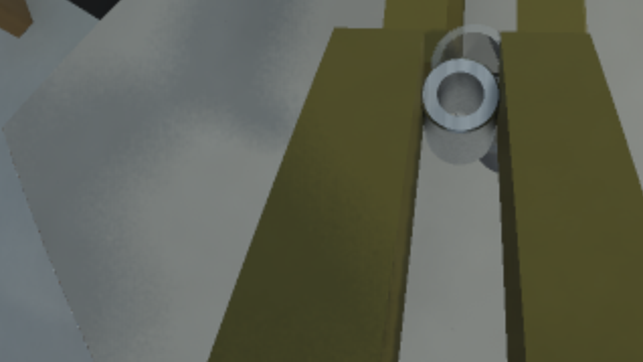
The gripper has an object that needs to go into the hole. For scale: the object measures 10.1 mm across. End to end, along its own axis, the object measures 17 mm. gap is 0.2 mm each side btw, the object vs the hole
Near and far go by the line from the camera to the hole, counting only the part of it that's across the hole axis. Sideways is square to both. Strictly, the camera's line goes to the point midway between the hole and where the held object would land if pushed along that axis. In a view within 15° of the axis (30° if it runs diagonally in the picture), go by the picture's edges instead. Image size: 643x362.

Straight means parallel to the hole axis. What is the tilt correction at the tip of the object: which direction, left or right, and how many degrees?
Right, 10°

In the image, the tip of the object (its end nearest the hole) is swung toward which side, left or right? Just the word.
left

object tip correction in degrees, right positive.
10

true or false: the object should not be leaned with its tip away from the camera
true

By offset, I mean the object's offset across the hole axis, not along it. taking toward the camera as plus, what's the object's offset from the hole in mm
+11.7 mm

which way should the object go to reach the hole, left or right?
right

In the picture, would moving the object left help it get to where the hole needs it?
No

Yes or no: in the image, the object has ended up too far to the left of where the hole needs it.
Yes
